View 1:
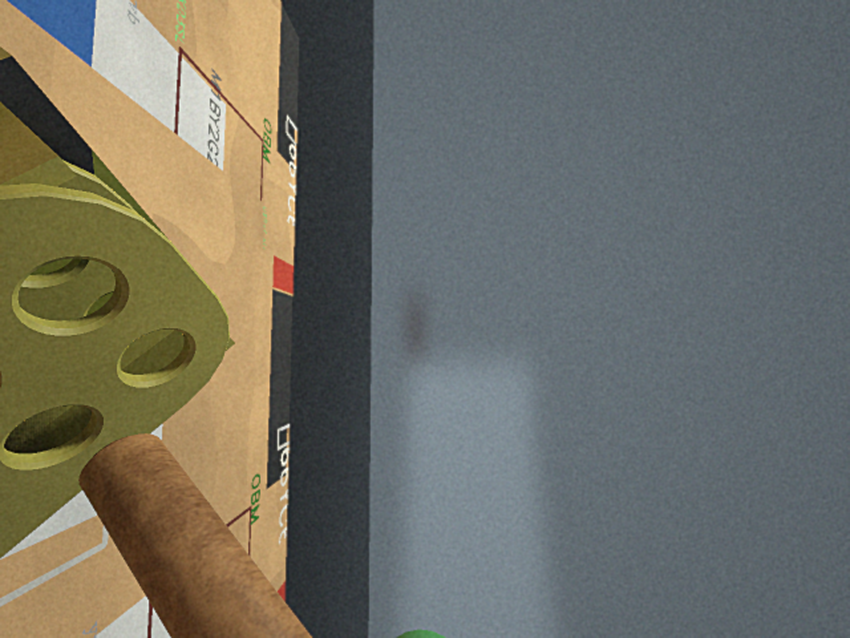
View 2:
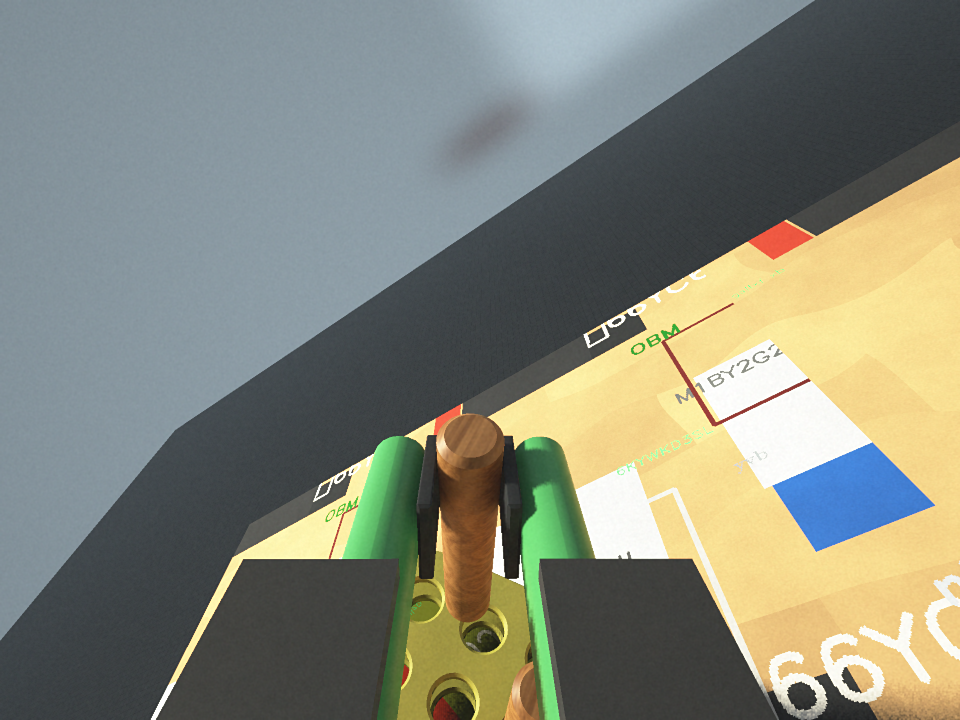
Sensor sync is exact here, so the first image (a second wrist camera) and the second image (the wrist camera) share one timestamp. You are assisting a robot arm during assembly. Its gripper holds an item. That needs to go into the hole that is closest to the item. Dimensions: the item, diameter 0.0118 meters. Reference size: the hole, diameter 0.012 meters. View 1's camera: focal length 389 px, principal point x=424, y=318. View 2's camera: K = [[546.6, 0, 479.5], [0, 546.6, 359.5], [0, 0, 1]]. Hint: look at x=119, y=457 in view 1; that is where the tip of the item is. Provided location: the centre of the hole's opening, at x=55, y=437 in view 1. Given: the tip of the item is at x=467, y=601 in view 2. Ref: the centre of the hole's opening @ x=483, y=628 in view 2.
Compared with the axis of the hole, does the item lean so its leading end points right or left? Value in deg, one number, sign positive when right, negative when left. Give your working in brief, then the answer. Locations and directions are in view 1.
Leading end at x=119, y=457
30 mm back along its center line: x=218, y=601
If it were straight, that would be at x=216, y=601
The difference has a component of 2.2 px right
At about 9.6 px/mm, that's 2.2 / 9.6 = 0.2 mm
Its tail end leans asin(0.2 / 30) = 0° that way
So: 0

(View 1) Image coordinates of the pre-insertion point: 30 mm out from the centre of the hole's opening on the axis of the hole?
x=135, y=573

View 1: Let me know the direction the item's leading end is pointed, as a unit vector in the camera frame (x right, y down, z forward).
[-0.76, -0.53, 0.39]

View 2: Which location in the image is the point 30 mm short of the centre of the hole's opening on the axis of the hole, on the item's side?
x=486, y=586

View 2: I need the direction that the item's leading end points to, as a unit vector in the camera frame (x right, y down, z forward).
[-0.02, 0.70, 0.72]

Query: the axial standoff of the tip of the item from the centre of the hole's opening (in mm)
11.3

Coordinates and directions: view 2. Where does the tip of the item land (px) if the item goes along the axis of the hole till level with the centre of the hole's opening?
x=467, y=615

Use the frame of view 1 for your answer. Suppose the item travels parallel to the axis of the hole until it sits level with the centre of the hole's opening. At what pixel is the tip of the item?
x=92, y=415

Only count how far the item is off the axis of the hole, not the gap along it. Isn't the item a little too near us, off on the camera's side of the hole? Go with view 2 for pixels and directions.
No
